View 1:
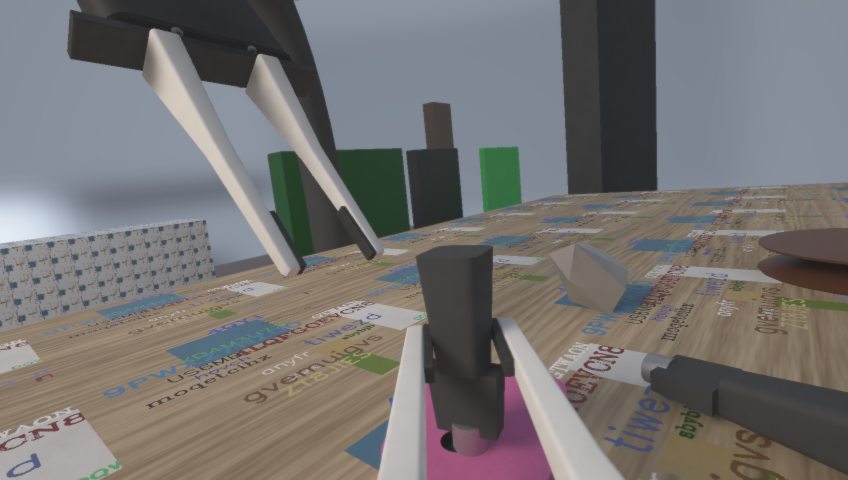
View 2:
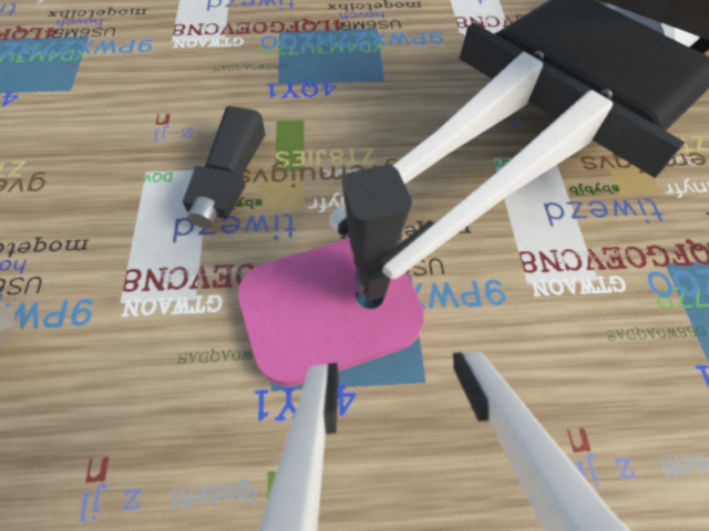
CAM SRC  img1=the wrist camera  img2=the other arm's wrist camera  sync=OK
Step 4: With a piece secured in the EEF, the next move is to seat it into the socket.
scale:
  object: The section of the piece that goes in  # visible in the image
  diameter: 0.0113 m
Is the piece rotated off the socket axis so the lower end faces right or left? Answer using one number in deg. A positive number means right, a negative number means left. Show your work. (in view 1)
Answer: Lower end at (471,445)
50 mm back along its center line: (458,287)
If it were straight, that would be at (458,287)
The difference has a component of 0.0 px right
At about 3.47 px/mm, that's 0.0 / 3.47 = 0.0 mm
Its top leans asin(0.0 / 50) = 0° that way
Final answer: 0
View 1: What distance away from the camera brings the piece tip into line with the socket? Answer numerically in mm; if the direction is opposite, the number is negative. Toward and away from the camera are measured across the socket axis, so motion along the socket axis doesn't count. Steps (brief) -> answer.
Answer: View 1: lower end at (471,445), socket at (458,440)
View 2: lower end at (368,285), socket at (369,296)
Let g be the gap along the axis, d the offset away from view 1's camera, and s the offset to the right in view 1
s ≈ 4.0 mm
In view 1 it looks -1.6 mm out along the axis: 0.82 g + 0.57 d - 0.01 s = -1.6
In view 2 it looks 4.4 mm out along the axis: 0.45 g - 0.66 d + 0.61 s = 4.4
Solving: g = 0.1 mm, d = -2.9 mm
Final answer: +2.9
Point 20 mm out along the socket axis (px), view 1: (453,381)
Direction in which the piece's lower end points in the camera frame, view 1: [0.10, 0.98, 0.16]
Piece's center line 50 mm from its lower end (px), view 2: (374,212)
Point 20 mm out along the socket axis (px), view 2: (372,271)
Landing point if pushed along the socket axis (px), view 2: (368,285)
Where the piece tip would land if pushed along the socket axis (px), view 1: (471,445)
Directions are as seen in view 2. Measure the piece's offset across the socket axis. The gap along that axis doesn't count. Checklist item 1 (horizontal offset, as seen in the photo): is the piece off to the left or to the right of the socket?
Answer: Left
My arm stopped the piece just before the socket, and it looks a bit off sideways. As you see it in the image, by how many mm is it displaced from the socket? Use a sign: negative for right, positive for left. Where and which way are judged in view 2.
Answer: +0.9 mm
